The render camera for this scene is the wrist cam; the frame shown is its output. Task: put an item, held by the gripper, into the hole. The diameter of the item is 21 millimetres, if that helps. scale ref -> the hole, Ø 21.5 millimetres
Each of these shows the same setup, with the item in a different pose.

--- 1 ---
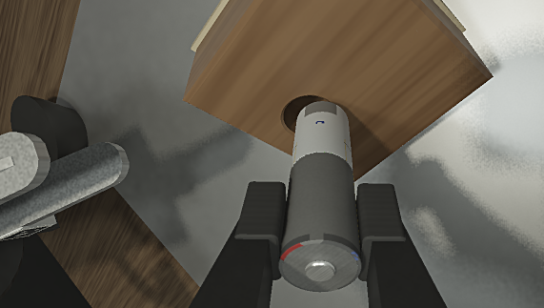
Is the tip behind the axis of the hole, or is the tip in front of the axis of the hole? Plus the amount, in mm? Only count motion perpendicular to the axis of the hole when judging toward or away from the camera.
In front, 1 mm
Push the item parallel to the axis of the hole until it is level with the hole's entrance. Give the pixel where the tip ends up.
(321, 115)
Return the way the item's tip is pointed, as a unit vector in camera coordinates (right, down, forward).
[0.00, -0.61, 0.79]
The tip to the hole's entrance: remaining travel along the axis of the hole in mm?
6 mm

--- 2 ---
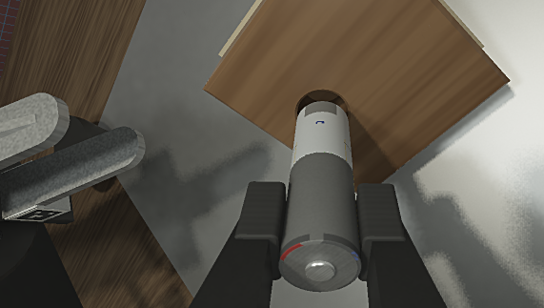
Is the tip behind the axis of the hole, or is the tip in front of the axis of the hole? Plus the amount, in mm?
0 mm
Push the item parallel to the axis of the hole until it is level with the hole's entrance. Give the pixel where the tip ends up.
(322, 115)
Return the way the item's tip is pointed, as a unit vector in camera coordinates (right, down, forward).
[0.00, -0.61, 0.79]
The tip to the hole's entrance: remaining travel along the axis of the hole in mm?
7 mm

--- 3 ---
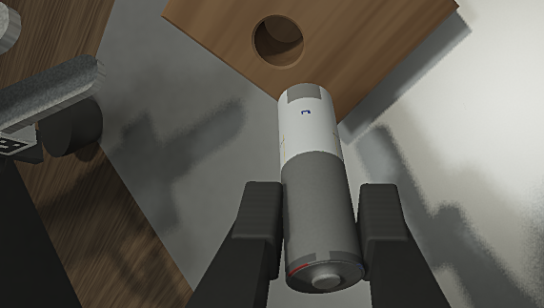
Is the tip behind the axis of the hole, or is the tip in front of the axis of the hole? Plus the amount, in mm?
Behind, 10 mm
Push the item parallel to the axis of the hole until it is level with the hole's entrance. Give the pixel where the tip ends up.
(308, 72)
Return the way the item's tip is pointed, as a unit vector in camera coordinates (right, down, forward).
[-0.12, -0.75, 0.65]
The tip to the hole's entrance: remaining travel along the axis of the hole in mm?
31 mm

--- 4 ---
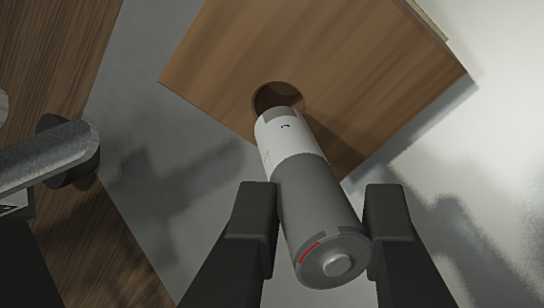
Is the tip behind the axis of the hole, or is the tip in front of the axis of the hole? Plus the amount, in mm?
Behind, 4 mm
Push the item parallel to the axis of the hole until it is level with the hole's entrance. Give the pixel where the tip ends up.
(282, 117)
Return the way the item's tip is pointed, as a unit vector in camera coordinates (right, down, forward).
[-0.30, -0.56, 0.77]
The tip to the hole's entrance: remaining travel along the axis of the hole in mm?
9 mm

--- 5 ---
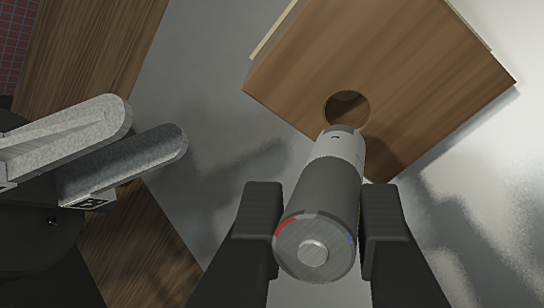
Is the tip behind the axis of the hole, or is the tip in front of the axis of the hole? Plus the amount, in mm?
Behind, 2 mm
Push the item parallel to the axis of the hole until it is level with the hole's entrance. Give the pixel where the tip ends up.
(338, 118)
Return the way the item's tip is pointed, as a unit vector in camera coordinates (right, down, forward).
[0.13, -0.40, 0.91]
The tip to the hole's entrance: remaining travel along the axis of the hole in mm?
24 mm

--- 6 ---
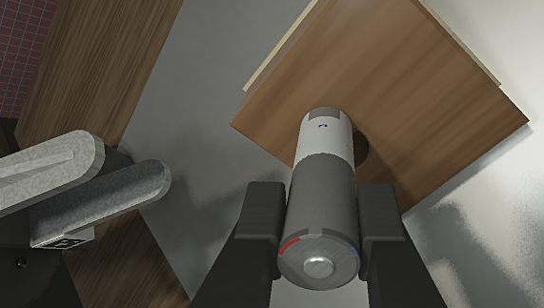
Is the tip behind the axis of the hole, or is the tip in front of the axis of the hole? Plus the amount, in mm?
In front, 11 mm
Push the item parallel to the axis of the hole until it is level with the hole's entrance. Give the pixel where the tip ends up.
(326, 127)
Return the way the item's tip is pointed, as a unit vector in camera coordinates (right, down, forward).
[0.03, -0.56, 0.83]
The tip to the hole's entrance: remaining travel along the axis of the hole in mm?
2 mm

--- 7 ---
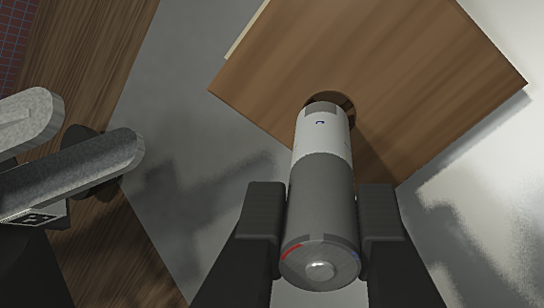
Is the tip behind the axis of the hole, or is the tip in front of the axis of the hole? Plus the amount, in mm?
Behind, 3 mm
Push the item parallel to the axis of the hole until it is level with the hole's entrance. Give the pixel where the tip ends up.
(322, 123)
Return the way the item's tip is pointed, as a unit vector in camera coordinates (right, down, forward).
[0.00, -0.61, 0.79]
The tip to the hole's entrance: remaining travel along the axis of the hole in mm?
1 mm

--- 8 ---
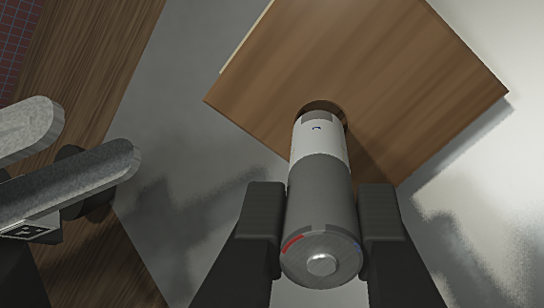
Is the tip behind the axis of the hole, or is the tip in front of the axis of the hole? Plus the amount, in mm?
Behind, 2 mm
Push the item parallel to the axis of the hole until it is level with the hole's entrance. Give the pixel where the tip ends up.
(318, 130)
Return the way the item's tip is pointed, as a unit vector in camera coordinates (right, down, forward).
[-0.03, -0.53, 0.85]
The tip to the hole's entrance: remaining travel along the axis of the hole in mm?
3 mm
